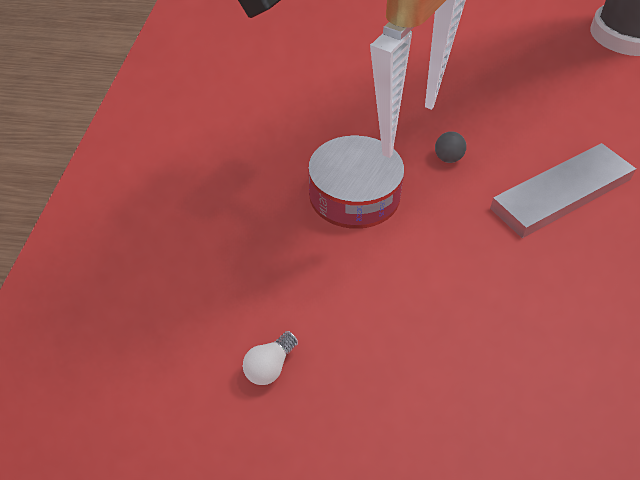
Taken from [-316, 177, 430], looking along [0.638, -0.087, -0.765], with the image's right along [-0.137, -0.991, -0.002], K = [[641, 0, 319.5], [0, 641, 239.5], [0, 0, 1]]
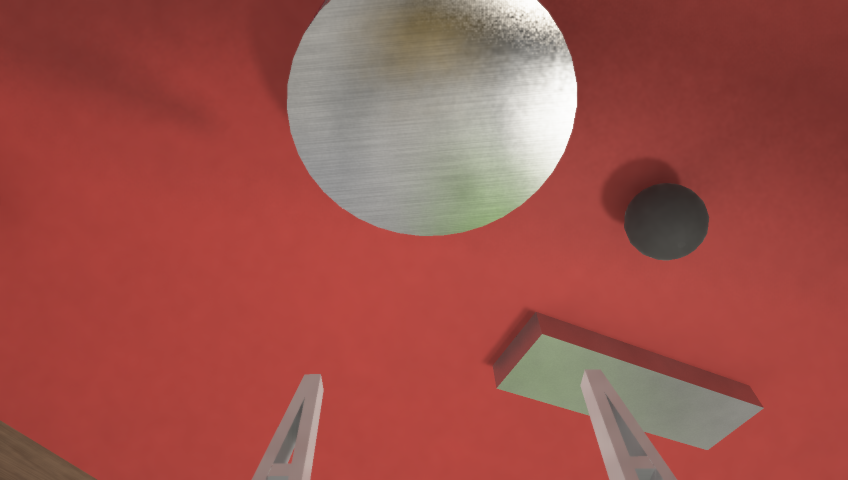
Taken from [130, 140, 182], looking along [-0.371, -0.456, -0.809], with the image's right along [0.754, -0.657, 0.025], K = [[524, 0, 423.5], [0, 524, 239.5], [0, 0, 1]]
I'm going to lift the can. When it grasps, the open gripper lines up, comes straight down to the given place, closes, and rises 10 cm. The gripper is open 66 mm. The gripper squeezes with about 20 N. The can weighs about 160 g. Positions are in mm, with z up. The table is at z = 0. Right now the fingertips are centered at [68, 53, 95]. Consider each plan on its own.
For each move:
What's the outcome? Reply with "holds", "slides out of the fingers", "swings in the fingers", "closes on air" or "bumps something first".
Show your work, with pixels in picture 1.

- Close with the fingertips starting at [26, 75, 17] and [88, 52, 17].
Open fingertips: [384, 236] and [395, 182]
Their height above the table: 17 mm
Way in: a finger hits the can at [401, 165].
Answer: bumps something first

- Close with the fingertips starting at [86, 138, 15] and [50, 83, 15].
Open fingertips: [302, 194] and [370, 217]
Their height above the table: 15 mm
Way in: a finger hits the can at [373, 199].
Answer: bumps something first
